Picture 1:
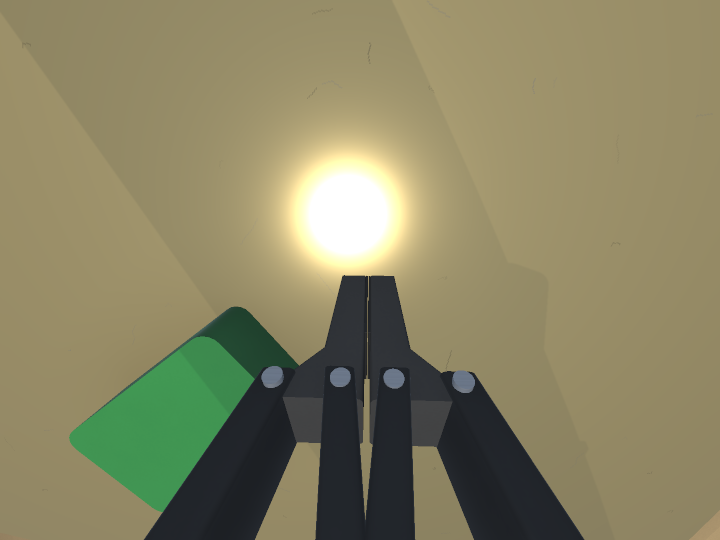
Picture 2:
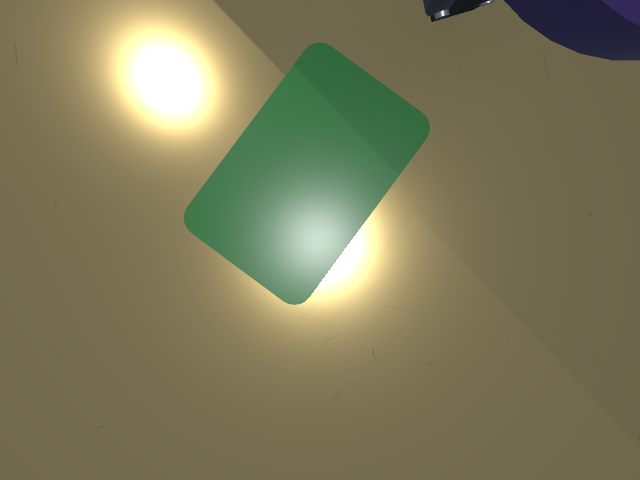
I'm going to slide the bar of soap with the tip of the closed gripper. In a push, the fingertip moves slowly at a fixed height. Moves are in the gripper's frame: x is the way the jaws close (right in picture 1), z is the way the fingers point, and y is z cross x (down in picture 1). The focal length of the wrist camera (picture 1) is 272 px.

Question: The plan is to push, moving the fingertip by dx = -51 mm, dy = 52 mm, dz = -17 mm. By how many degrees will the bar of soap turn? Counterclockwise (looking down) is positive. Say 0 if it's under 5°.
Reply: -21

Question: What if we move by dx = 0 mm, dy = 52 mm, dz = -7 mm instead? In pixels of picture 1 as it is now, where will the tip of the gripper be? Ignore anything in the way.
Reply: (366, 394)

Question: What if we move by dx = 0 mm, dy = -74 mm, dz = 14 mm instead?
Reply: (371, 48)
